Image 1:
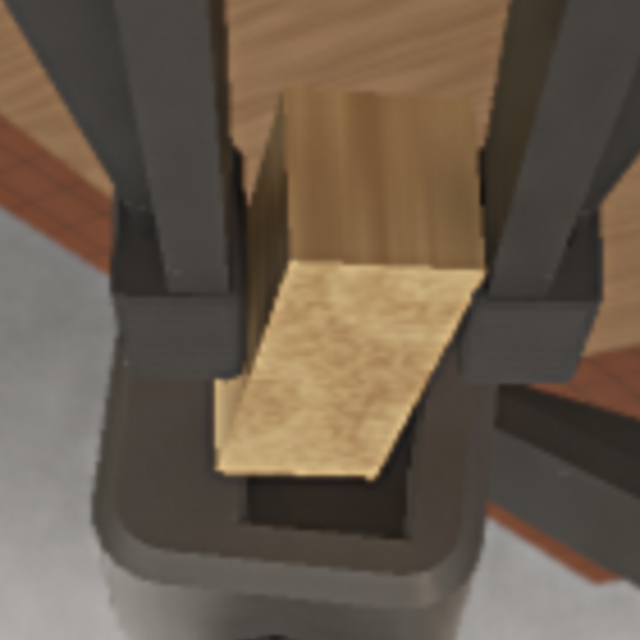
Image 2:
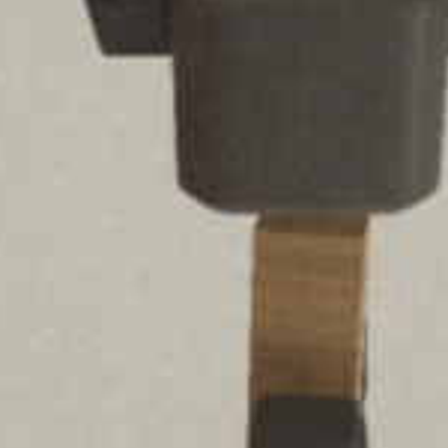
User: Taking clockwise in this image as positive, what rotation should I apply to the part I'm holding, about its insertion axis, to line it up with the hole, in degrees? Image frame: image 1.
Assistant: +8°
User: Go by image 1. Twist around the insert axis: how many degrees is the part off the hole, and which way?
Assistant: 8°, counterclockwise
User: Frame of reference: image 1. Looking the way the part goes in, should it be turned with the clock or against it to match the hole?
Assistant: With it
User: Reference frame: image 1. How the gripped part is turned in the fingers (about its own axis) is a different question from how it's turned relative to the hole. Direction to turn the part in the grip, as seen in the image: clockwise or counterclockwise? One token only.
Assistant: clockwise
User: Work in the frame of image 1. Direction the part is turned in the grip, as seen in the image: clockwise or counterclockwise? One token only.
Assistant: counterclockwise
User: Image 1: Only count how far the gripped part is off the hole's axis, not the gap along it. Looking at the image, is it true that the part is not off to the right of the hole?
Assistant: Yes
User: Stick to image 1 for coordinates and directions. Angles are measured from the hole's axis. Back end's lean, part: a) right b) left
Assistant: a
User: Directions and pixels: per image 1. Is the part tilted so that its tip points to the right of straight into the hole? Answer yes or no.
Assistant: no
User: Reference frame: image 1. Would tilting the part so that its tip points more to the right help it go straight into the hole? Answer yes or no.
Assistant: yes
